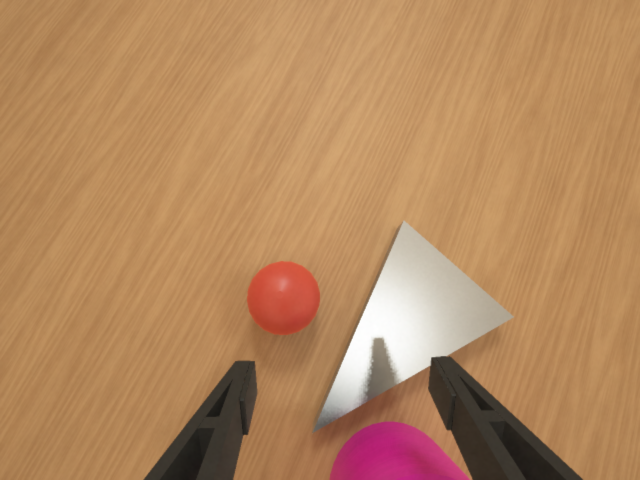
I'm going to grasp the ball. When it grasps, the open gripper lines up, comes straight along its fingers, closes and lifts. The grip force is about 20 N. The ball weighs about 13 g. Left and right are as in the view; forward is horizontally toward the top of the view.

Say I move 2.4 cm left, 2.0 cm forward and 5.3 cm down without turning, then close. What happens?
It's held firmly, and lifts cleanly.
